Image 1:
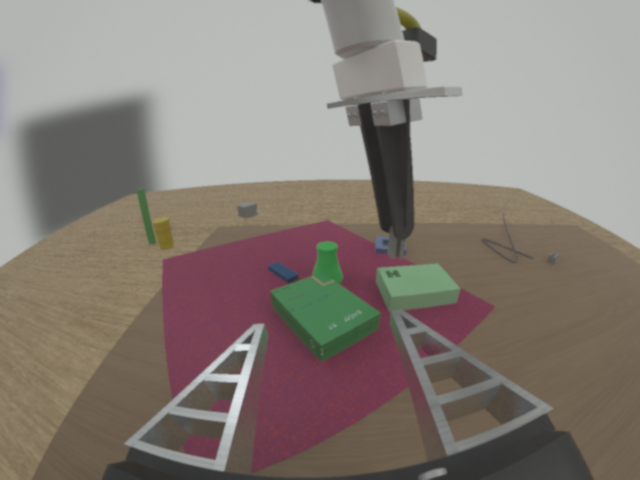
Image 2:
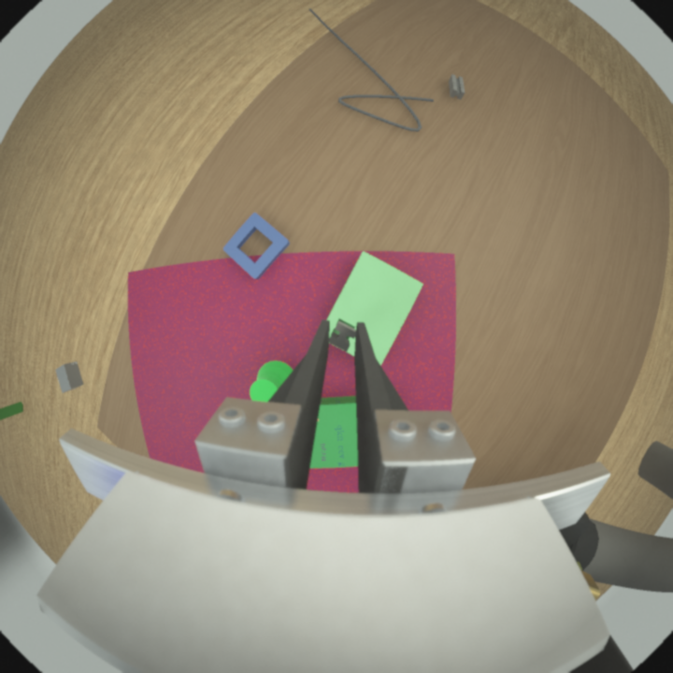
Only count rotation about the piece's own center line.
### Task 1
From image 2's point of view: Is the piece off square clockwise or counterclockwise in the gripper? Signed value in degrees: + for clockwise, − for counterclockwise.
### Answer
+24

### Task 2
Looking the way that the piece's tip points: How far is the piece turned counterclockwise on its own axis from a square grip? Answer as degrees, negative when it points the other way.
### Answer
-24
